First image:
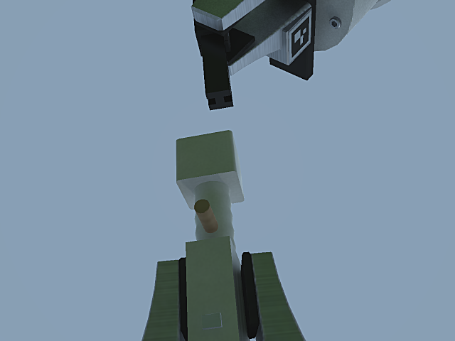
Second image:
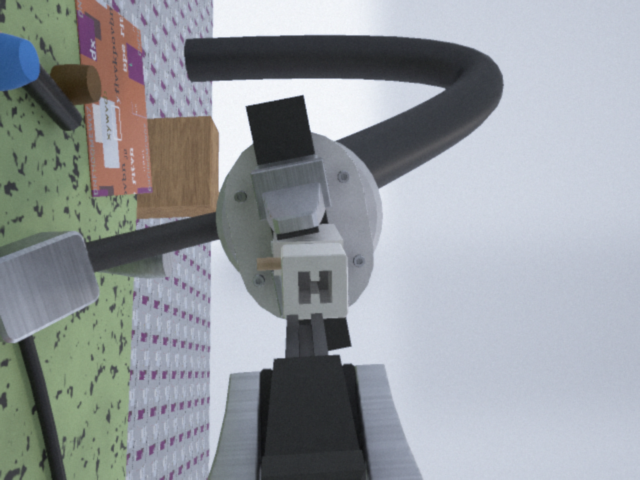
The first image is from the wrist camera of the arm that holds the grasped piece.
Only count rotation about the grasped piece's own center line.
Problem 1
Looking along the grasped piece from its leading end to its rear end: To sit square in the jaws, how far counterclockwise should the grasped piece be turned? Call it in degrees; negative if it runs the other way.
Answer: 10
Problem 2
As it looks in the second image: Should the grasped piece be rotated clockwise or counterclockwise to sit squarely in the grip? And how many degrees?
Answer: counterclockwise, 10°
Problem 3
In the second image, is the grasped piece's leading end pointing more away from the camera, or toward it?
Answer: toward
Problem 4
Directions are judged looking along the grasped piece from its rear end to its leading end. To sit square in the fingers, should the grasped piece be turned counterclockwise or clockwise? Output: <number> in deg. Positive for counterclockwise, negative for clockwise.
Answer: -10
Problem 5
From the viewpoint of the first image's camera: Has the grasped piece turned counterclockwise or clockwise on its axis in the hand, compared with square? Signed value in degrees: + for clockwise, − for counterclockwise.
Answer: -10
